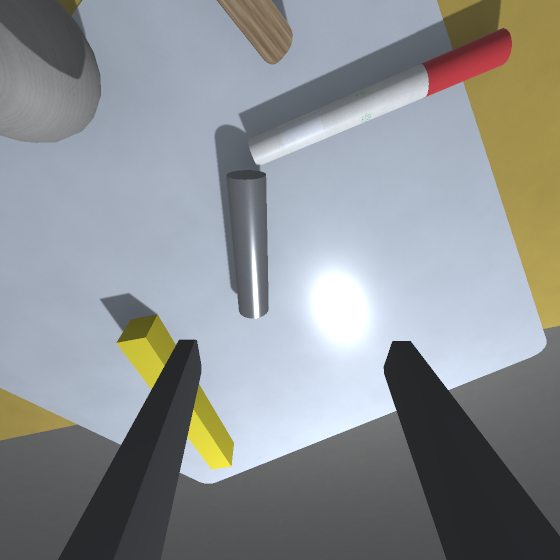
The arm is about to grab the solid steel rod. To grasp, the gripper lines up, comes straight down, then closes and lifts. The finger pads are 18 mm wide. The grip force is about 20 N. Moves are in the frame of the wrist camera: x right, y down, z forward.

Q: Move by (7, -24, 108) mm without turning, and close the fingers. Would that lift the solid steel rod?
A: No.

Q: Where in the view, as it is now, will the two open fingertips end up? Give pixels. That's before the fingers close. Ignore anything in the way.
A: (248, 285) and (343, 286)

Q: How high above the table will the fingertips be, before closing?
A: 15 mm
